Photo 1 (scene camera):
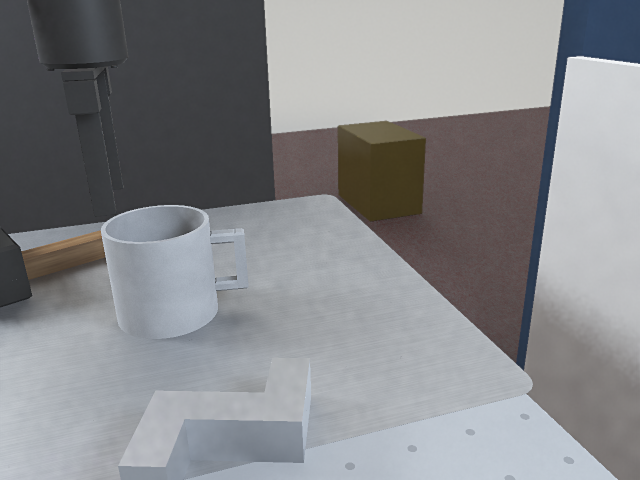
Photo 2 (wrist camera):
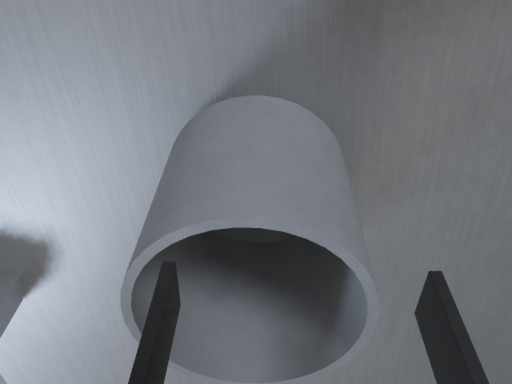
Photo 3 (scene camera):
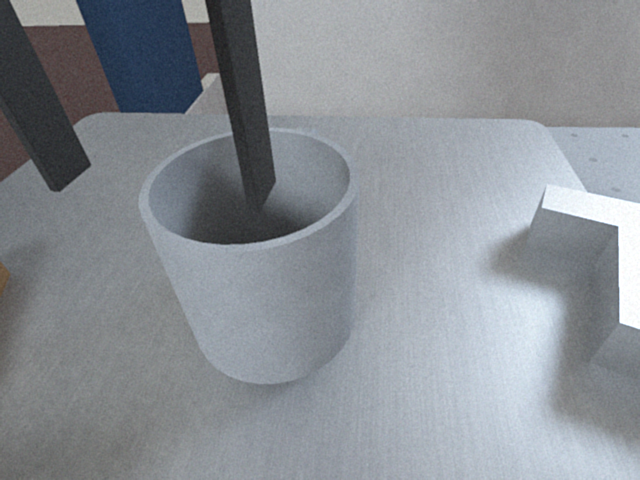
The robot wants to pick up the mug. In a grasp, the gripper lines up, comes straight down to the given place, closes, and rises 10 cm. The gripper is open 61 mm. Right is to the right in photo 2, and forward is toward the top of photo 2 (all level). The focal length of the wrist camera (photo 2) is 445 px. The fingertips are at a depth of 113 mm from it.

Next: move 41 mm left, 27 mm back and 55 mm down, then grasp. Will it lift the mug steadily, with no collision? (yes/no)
yes
